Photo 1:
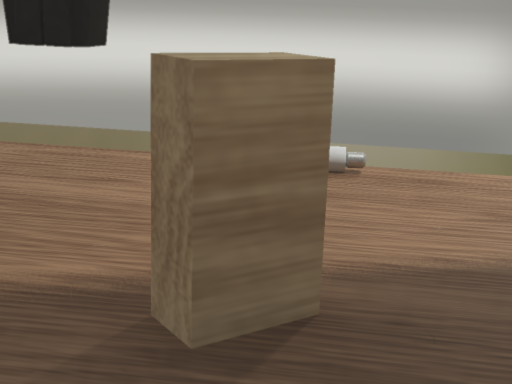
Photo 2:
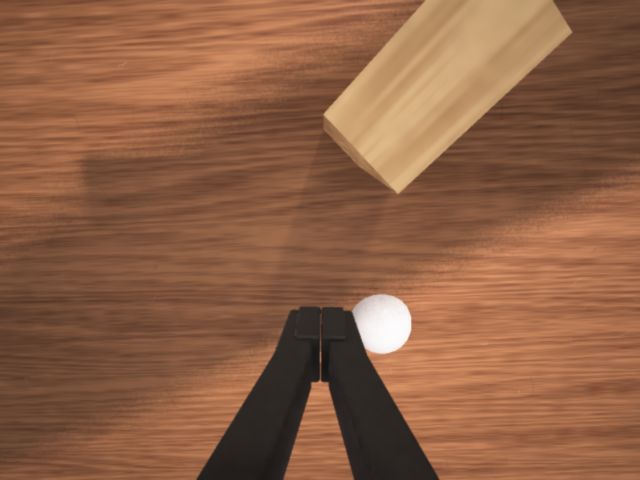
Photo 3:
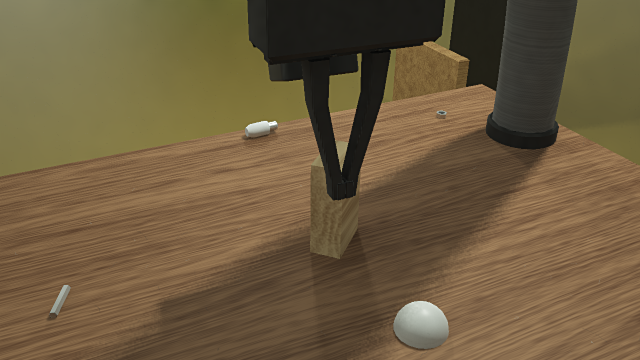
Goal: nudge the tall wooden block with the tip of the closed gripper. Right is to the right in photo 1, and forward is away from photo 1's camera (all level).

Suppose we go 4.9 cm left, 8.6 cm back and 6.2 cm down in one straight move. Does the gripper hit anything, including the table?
No.
